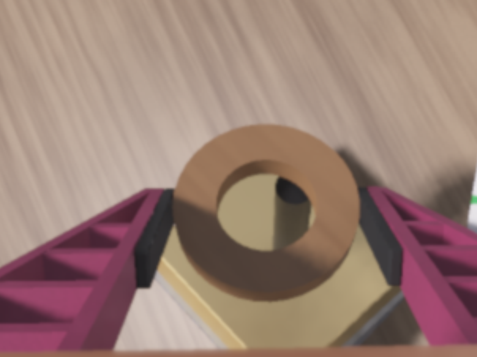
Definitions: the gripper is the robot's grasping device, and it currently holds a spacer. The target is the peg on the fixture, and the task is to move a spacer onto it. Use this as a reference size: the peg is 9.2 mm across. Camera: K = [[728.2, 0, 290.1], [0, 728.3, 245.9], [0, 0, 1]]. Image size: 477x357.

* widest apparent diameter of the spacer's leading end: 179 px
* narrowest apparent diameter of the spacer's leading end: 162 px
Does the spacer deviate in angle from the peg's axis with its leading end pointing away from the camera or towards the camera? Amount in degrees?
0 degrees
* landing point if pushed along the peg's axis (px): (266, 229)
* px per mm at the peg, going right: 4.3
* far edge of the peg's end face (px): (295, 169)
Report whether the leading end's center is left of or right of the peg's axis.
left
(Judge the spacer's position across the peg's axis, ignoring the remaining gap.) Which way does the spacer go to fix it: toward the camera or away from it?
Away from the camera, 11.3 mm.
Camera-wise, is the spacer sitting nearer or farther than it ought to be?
nearer
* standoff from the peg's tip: 6.5 mm
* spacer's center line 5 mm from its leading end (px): (266, 207)
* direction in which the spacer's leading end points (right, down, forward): [-0.04, 0.39, 0.92]
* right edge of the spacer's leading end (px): (355, 222)
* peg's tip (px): (294, 186)
